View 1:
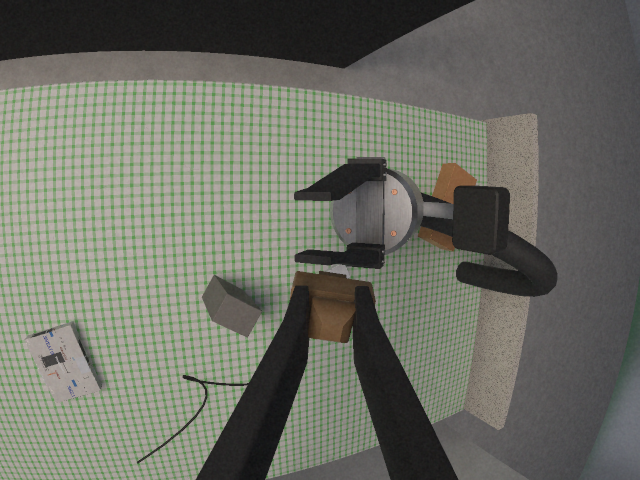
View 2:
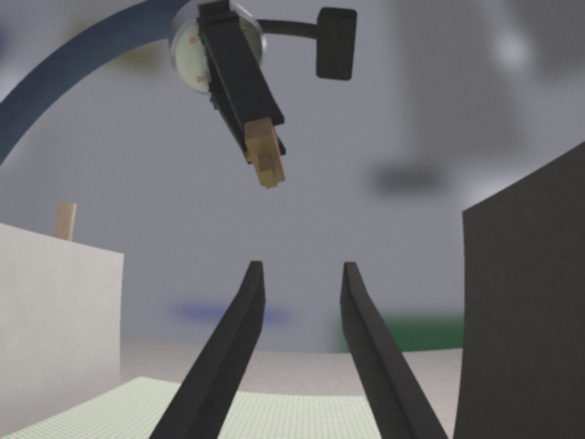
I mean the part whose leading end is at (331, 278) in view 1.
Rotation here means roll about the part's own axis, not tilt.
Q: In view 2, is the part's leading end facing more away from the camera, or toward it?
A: toward
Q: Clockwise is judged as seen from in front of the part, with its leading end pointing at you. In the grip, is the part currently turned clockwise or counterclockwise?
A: counterclockwise
